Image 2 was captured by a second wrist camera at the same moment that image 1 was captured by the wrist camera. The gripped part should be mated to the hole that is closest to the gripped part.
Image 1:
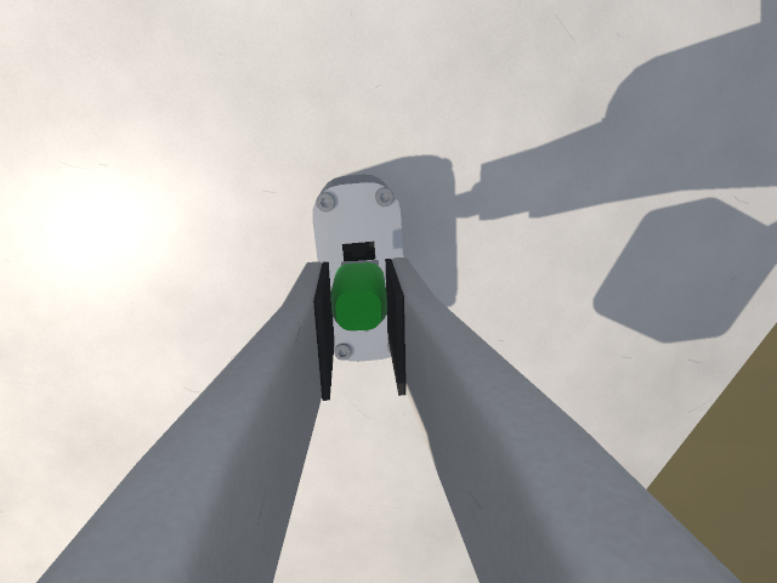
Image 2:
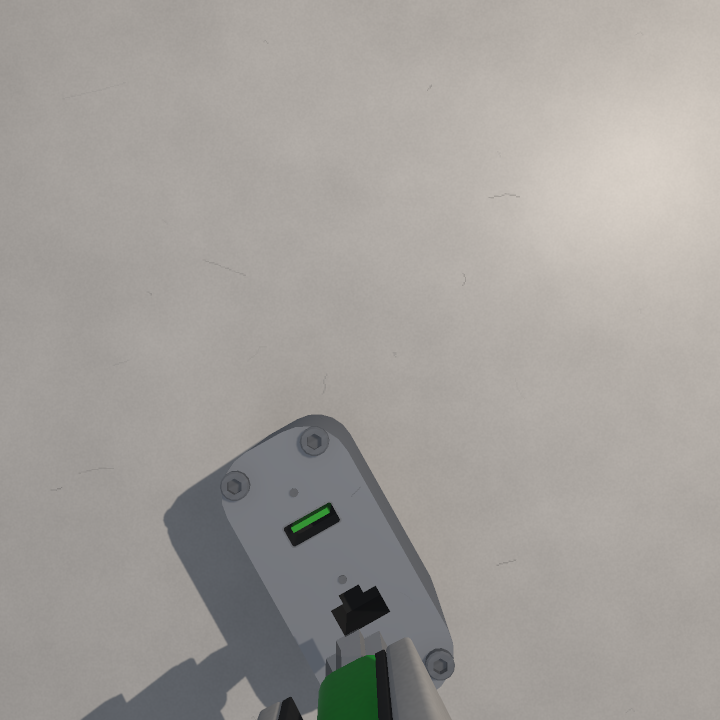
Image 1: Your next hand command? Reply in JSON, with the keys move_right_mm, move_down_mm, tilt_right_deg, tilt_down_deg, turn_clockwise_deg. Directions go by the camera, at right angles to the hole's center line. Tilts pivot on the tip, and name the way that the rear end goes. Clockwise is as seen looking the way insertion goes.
{"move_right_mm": 0.0, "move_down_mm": 0.0, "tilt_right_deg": 2, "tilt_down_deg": 1, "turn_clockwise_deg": -2}
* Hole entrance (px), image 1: [359, 251]
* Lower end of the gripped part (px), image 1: [360, 270]
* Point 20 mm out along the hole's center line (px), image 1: [360, 266]
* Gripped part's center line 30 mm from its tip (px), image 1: [359, 301]
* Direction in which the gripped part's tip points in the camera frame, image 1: [-0.03, -0.30, 0.95]
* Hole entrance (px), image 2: [360, 611]
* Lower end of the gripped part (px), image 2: [360, 659]
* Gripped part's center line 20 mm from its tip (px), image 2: [364, 711]
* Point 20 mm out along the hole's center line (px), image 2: [360, 647]
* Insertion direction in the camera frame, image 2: [0.00, 0.01, 1.00]
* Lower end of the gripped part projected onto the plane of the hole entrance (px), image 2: [360, 611]
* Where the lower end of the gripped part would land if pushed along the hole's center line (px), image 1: [359, 251]
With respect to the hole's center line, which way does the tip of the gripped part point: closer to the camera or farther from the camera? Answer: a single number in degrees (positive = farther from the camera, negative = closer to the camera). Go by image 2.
0
